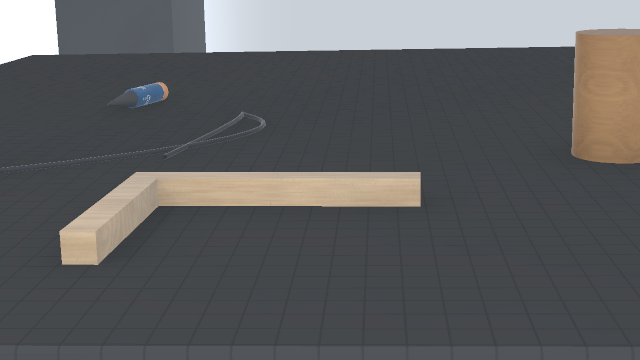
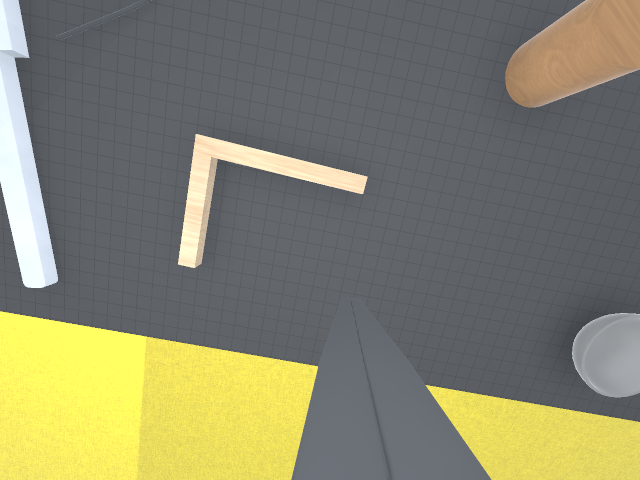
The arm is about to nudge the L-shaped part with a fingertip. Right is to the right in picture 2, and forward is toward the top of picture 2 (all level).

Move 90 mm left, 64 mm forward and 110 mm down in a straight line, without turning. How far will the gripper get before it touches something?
All the way
